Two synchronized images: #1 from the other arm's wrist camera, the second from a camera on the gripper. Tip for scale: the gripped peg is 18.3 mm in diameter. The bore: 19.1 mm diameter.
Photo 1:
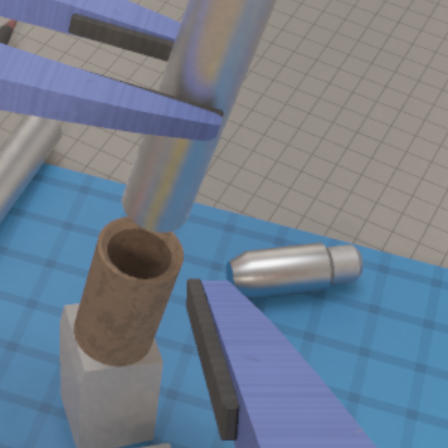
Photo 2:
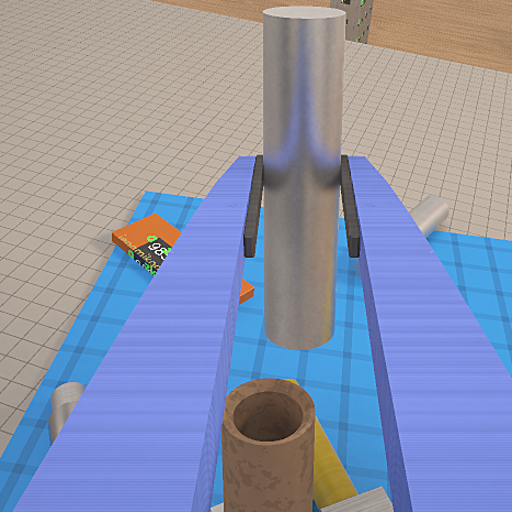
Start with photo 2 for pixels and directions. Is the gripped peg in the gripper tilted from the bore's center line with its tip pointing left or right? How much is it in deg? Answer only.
0 deg

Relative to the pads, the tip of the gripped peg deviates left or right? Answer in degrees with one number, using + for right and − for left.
-1

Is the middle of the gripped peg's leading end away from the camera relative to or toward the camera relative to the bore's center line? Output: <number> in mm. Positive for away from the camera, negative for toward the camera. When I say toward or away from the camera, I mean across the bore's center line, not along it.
-0.3

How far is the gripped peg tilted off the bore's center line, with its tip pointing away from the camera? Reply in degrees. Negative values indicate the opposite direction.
-2

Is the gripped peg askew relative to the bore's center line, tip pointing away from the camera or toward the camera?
toward
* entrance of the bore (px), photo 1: (140, 248)
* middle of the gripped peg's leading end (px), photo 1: (155, 206)
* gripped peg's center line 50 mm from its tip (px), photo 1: (209, 62)
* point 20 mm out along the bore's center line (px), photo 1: (156, 201)
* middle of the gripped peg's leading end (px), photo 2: (299, 328)
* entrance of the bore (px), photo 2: (268, 409)
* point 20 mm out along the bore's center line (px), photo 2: (268, 347)
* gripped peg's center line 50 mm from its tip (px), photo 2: (302, 143)
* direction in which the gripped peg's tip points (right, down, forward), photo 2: [-0.01, 0.94, 0.33]
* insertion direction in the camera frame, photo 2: [-0.02, 0.93, 0.35]
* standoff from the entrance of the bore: 26.2 mm
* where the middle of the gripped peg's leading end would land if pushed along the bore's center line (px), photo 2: (298, 410)
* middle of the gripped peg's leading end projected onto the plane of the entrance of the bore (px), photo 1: (134, 268)
